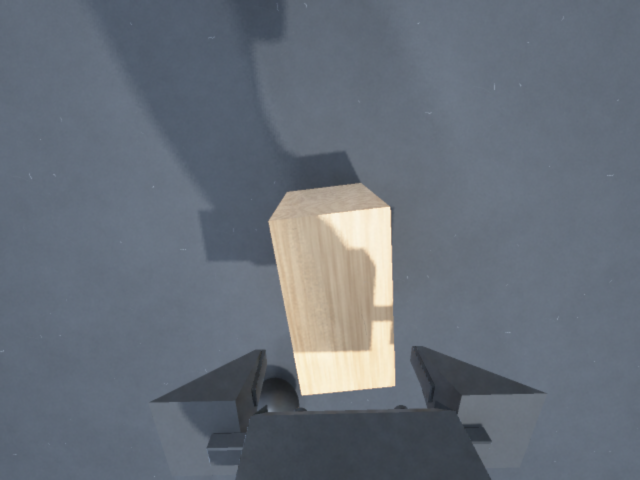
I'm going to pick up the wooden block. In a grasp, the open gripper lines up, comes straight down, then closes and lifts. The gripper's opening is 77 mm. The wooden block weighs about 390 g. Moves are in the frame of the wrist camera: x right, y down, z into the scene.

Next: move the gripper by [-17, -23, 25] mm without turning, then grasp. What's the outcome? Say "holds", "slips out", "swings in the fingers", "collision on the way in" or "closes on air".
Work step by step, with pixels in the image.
Open fingertips: [248, 302] and [370, 299]
Their height above the table: 74 mm
Way in: a finger hits the wooden block at [377, 320].
Answer: collision on the way in
